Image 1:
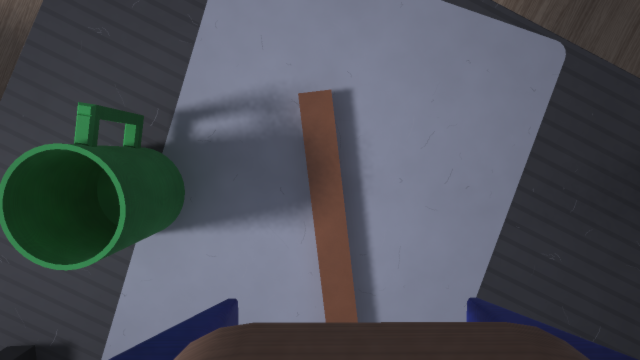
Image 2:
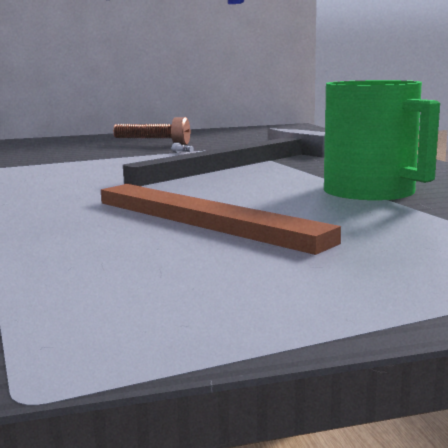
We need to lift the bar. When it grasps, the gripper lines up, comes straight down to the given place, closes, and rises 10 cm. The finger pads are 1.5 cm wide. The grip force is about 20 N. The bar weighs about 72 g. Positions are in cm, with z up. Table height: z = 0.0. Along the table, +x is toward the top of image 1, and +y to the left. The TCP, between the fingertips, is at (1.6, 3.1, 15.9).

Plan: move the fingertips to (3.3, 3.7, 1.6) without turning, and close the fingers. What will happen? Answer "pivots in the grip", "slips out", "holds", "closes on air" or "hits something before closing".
closes on air

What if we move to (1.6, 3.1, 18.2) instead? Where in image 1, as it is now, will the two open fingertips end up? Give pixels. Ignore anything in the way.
(224, 341) and (493, 340)

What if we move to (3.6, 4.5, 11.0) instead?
(233, 242) and (408, 242)
